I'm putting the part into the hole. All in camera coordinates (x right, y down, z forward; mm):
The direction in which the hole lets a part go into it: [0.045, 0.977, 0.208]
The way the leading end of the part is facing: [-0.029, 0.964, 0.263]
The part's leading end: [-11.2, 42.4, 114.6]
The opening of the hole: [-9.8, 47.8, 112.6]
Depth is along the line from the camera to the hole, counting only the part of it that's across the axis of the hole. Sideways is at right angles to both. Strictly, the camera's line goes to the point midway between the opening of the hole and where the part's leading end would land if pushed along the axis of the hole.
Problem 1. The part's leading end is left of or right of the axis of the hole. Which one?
left

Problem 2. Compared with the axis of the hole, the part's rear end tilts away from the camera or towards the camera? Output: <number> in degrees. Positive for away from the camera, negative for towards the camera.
-4

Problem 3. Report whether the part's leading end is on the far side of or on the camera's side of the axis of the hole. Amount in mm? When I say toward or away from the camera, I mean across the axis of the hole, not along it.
3.2 mm to the far side

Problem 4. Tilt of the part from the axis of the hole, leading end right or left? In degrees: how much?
4° left
